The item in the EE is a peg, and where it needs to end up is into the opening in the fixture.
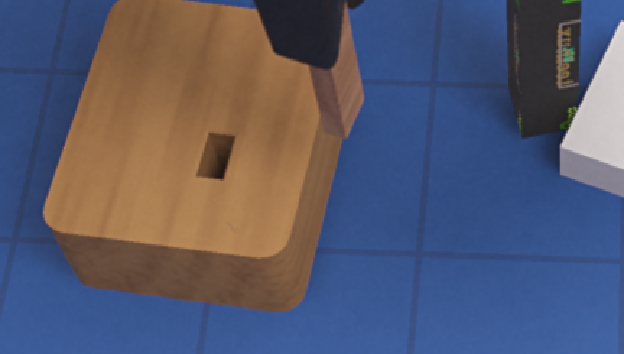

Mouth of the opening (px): (215,155)
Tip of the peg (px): (344,115)
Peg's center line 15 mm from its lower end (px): (336,78)
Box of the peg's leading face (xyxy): [324, 92, 364, 138]
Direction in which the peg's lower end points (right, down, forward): [0.02, 0.48, 0.88]
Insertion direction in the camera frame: [0.01, 0.48, 0.88]
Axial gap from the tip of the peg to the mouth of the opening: 34 mm
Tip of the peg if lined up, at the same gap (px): (189,77)
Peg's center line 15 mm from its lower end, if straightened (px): (337,78)
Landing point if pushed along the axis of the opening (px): (359,191)
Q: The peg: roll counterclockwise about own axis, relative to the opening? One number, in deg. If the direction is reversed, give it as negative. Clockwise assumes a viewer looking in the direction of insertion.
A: -9
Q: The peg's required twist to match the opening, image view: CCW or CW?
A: CCW
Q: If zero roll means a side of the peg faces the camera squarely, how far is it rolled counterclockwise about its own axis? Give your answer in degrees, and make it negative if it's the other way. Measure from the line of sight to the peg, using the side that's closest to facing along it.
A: -31
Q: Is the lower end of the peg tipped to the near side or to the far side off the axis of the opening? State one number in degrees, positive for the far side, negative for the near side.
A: -1
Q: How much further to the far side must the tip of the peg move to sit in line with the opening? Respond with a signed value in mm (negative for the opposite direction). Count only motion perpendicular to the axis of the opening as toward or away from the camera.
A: 21
